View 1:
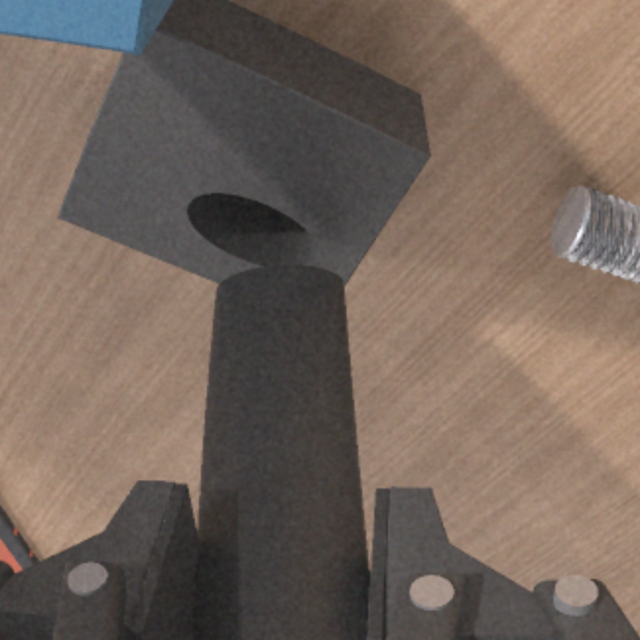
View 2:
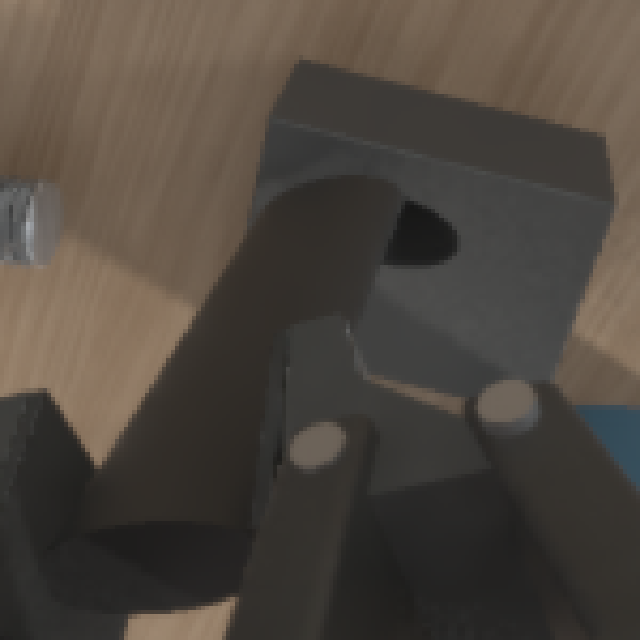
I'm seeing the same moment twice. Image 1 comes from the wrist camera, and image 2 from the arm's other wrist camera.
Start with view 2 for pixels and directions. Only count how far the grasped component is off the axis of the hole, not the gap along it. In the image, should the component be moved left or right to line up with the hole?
Right

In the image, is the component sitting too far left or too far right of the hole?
Left

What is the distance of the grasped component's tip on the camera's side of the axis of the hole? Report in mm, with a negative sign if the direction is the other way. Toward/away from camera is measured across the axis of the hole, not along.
4

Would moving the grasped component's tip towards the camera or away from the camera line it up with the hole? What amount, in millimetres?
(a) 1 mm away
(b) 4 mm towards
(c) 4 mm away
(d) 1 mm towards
c

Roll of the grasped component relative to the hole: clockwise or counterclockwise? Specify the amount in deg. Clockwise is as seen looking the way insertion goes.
30° counterclockwise

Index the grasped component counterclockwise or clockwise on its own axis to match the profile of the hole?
clockwise

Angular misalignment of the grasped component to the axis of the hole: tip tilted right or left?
right

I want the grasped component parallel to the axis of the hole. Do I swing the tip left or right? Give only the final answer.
left

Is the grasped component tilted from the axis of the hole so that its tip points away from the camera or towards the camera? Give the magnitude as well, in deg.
0°
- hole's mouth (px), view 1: (252, 232)
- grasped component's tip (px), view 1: (279, 288)
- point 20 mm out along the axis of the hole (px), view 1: (241, 298)
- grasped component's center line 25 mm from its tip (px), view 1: (279, 387)
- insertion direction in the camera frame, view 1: [-0.08, -0.66, 0.75]
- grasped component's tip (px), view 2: (329, 210)
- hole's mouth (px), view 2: (380, 228)
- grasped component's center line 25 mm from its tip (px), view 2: (288, 292)
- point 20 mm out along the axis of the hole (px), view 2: (364, 294)
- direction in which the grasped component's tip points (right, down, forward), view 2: [0.16, -0.42, 0.89]
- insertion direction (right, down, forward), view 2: [0.10, -0.45, 0.89]
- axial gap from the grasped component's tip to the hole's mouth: 7 mm
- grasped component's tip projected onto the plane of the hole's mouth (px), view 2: (336, 190)
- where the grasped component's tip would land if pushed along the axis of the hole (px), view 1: (282, 267)

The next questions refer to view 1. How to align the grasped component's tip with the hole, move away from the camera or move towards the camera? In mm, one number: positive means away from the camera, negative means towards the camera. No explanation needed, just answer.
-7

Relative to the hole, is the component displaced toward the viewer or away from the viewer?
Away from the viewer
